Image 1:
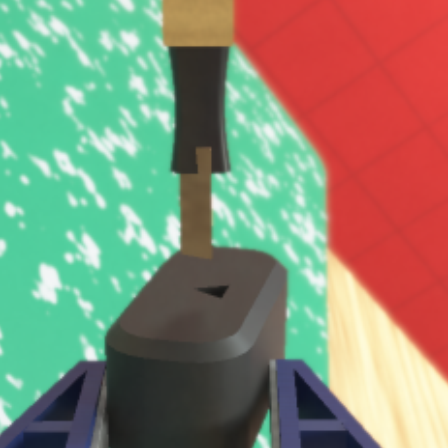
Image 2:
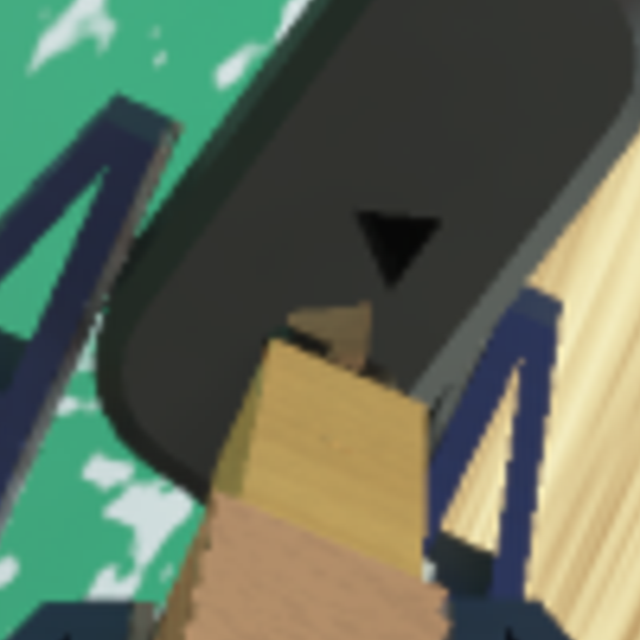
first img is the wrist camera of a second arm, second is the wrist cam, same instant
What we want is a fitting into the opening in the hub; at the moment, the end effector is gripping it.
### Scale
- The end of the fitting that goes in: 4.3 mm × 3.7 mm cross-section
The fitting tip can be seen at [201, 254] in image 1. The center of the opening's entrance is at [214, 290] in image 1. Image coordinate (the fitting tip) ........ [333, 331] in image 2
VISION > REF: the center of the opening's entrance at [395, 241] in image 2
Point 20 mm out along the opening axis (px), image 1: [216, 131]
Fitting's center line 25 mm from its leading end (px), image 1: [198, 37]
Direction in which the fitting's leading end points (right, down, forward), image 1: [0.00, 0.91, 0.42]
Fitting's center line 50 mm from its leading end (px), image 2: [303, 574]
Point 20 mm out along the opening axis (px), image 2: [397, 318]
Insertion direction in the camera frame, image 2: [-0.02, -0.32, 0.95]
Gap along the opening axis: 6.3 mm
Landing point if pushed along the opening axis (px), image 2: [334, 306]
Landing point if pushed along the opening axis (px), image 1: [201, 303]
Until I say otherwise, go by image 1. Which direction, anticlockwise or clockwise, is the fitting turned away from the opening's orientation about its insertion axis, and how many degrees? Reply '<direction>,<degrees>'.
anticlockwise,13
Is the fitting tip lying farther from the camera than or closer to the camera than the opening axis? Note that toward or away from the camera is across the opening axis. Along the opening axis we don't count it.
Closer
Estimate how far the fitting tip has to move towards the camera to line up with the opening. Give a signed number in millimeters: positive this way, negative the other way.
-4.6
